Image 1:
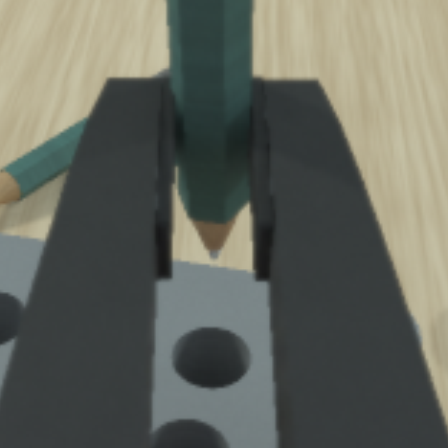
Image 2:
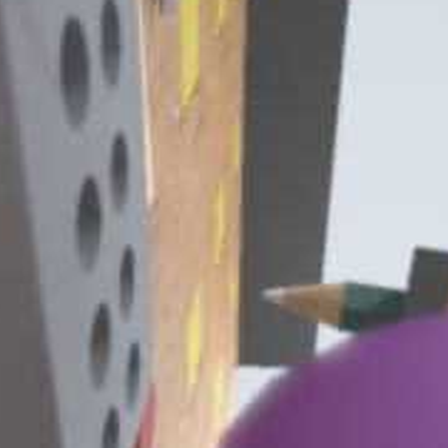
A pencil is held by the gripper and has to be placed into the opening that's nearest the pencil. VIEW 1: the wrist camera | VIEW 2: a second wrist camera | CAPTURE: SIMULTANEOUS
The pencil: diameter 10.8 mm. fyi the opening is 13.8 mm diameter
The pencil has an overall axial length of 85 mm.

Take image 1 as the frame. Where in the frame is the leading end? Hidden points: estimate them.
(214, 257)
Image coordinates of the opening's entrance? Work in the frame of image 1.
(211, 356)
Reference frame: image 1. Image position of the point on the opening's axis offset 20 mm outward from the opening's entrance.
(213, 272)
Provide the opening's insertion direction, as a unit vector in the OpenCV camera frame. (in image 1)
[0.01, 0.82, 0.58]
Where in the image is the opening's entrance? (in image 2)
(127, 283)
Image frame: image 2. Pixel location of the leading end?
(263, 294)
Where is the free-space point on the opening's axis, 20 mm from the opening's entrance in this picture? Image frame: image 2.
(241, 289)
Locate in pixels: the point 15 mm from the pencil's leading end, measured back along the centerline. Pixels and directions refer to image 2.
(344, 306)
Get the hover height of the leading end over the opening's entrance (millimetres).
24.1 mm
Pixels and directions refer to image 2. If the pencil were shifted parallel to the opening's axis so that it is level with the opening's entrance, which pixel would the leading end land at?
(126, 286)
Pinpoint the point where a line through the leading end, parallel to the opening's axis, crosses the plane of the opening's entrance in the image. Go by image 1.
(211, 360)
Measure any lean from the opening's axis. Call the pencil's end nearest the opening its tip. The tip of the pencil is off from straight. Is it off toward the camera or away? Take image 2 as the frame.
away
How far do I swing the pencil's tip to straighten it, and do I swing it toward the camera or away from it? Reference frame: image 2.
9°, toward the camera
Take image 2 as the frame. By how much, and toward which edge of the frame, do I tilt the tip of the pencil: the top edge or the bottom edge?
5° toward the bottom edge
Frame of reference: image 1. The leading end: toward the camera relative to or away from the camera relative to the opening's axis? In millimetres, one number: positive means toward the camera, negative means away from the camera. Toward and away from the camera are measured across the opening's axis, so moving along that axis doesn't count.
+0.8
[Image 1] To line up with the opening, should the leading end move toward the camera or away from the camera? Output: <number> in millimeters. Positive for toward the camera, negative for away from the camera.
-0.8
